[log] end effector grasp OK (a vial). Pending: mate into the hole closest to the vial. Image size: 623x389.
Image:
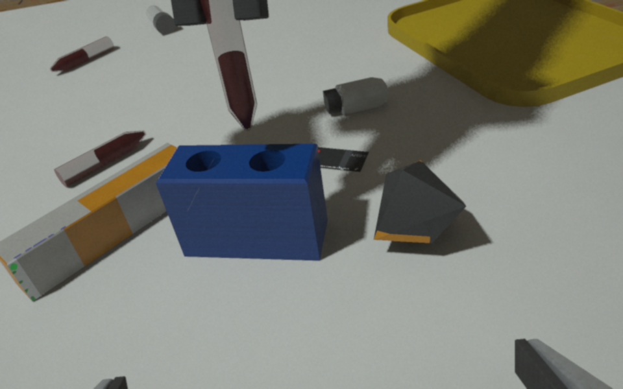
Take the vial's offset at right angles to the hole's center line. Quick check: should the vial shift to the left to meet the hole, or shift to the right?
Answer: It should shift to the right.
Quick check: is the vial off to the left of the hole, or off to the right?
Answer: It's off to the left.
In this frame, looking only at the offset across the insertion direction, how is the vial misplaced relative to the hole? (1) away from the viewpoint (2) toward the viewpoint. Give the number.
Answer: 1
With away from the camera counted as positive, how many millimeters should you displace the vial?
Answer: -6.5 mm
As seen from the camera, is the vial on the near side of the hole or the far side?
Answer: far
